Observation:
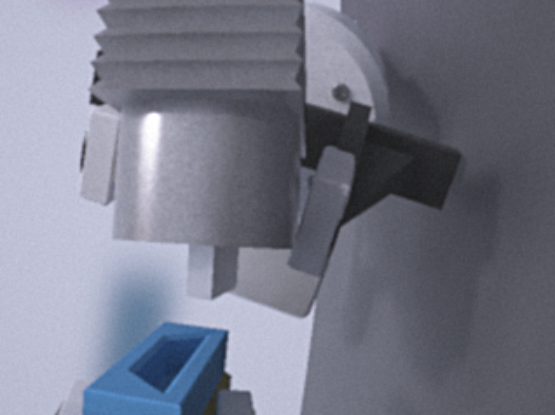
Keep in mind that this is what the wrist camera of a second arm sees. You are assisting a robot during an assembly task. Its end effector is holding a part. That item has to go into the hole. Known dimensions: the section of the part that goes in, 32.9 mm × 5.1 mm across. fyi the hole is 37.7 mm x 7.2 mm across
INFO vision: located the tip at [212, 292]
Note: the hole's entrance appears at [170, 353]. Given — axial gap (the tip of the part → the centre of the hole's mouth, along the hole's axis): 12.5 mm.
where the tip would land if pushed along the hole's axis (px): [206, 356]

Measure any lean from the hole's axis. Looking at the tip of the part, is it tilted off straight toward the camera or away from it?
Toward
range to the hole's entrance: 10.9 cm

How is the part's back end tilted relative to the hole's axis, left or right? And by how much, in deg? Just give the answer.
left, 2°

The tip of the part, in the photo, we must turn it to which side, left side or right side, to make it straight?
left
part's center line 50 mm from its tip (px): [226, 36]
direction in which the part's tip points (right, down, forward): [-0.06, 0.99, -0.11]
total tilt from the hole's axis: 6°
